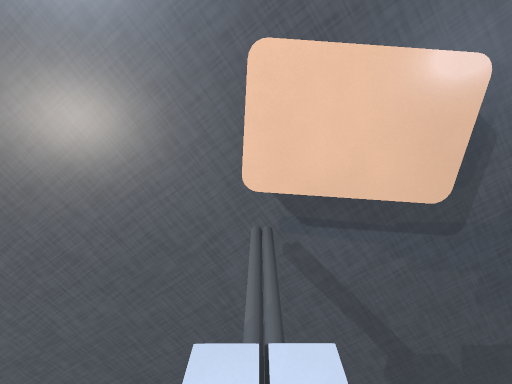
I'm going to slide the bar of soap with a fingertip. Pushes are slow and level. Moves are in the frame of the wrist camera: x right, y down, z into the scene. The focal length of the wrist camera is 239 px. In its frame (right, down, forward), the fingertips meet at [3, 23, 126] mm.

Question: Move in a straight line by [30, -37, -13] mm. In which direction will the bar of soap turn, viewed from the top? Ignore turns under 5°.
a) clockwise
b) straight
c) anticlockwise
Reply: b

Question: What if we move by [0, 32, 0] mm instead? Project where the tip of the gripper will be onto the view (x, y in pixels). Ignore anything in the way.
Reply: [262, 295]

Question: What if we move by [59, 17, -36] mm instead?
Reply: [420, 296]
